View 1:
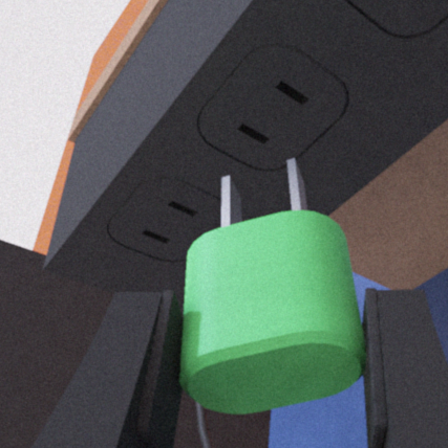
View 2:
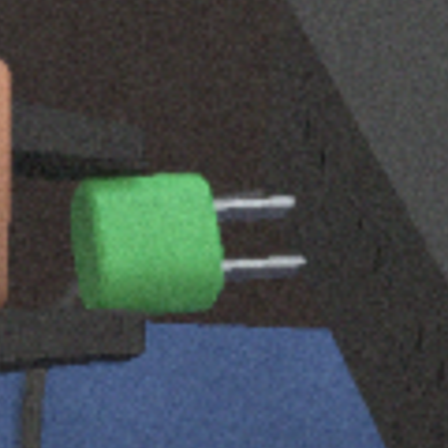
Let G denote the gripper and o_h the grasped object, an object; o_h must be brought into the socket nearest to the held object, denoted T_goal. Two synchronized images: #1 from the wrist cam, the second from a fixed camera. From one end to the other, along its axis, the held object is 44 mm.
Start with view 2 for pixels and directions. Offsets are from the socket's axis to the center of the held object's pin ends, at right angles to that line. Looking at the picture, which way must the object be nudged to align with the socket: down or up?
Down
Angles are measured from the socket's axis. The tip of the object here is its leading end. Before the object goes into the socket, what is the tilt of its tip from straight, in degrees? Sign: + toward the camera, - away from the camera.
-5°
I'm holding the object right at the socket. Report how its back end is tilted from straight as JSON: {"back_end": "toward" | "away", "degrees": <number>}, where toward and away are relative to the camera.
{"back_end": "toward", "degrees": 5}
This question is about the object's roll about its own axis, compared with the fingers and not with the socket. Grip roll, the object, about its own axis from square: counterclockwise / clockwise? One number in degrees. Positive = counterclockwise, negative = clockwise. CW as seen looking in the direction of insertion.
14
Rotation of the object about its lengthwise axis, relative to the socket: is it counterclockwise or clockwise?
Clockwise
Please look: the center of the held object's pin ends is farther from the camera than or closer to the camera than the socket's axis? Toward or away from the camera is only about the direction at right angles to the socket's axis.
Farther
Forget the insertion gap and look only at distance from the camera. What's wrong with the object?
Too far from the camera.
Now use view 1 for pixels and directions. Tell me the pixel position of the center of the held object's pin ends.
(263, 178)
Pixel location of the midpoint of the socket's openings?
(272, 114)
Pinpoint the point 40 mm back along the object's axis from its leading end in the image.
(273, 359)
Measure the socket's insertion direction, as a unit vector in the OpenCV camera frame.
[-0.08, -0.81, 0.58]
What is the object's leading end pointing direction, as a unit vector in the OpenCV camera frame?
[-0.10, -0.76, 0.64]
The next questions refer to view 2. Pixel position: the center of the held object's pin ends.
(294, 237)
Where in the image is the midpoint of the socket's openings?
(368, 242)
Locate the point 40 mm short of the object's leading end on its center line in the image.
(102, 247)
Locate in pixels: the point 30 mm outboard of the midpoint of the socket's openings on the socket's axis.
(222, 249)
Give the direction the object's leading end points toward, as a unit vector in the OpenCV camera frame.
[0.97, -0.09, 0.21]
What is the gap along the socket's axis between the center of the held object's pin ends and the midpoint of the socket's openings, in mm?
13.9 mm
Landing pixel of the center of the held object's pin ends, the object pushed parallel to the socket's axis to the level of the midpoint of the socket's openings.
(361, 234)
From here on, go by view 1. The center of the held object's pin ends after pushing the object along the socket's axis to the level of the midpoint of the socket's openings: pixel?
(262, 130)
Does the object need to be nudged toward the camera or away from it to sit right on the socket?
Toward it
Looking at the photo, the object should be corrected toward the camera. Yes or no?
Yes
